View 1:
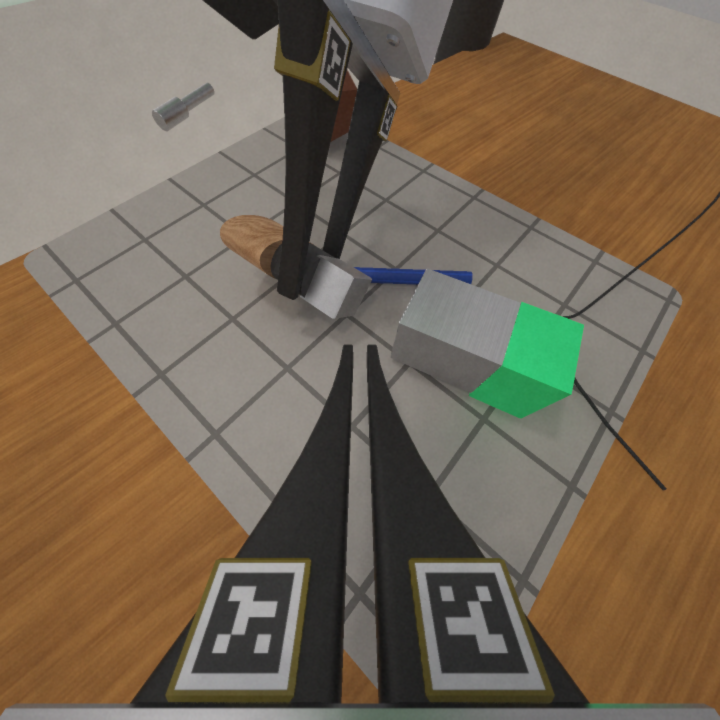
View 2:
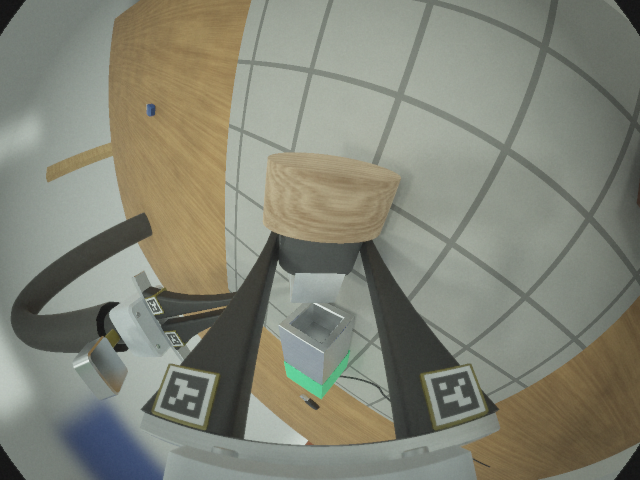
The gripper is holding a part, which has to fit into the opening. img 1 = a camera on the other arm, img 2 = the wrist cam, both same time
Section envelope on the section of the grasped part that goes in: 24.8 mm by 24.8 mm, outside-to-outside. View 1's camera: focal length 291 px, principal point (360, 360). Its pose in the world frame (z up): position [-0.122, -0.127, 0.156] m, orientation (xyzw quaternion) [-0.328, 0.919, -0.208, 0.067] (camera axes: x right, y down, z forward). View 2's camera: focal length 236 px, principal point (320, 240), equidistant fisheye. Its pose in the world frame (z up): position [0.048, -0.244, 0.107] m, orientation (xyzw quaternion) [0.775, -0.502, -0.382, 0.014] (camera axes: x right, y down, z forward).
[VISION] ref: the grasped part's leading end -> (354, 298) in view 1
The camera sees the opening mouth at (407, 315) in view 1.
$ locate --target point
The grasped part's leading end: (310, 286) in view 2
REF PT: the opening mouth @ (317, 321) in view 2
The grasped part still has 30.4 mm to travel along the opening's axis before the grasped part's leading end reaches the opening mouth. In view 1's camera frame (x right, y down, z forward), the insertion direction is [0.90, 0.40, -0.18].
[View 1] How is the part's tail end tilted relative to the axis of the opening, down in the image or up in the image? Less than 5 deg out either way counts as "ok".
Up
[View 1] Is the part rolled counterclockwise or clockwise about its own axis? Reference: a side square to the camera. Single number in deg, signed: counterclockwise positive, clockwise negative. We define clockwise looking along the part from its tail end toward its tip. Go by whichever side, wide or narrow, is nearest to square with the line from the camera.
-14
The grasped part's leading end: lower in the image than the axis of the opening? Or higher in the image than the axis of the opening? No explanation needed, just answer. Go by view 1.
Lower
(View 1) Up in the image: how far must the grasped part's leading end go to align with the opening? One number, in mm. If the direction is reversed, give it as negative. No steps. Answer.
2.3
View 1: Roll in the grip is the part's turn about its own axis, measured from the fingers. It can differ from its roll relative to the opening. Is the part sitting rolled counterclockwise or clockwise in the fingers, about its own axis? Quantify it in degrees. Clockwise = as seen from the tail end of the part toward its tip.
Counterclockwise, 9 deg
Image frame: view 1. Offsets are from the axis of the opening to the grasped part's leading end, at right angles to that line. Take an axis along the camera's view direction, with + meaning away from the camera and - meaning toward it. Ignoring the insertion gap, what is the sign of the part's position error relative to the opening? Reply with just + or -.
-
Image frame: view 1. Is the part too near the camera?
Yes
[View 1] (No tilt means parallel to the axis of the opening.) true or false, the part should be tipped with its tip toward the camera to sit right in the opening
false
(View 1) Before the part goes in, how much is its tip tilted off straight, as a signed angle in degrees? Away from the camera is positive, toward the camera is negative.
-7°
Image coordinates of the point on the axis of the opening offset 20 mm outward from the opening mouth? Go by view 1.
(374, 302)
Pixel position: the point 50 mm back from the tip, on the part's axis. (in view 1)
(288, 256)
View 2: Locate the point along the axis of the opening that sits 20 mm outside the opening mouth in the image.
(317, 300)
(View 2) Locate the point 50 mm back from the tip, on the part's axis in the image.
(327, 214)
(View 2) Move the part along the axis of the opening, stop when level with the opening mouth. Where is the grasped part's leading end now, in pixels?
(310, 319)
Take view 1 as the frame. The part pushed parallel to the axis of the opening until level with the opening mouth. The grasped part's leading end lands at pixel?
(404, 319)
